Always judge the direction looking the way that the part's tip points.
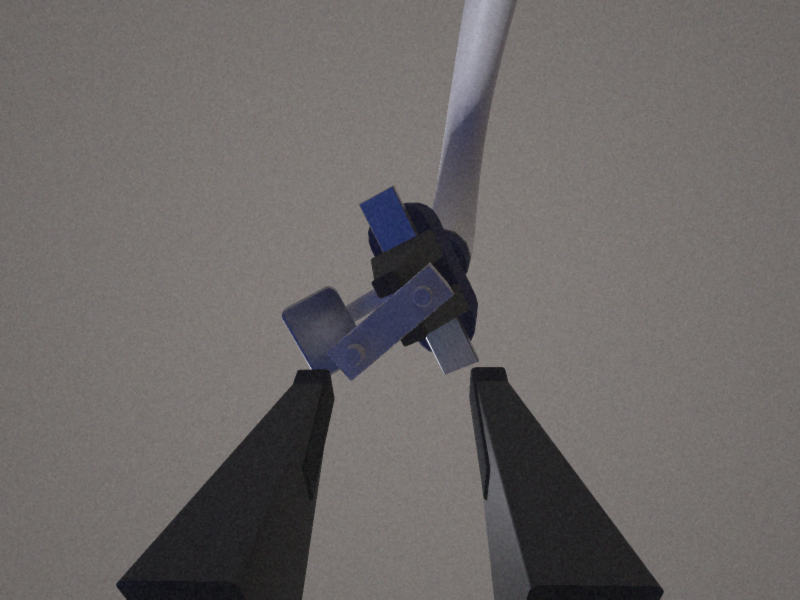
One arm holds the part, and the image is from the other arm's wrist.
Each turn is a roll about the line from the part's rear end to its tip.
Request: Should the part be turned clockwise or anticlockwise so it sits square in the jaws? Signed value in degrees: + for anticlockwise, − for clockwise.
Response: 14.6
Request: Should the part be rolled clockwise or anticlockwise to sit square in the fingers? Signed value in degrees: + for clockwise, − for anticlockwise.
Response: -14.6
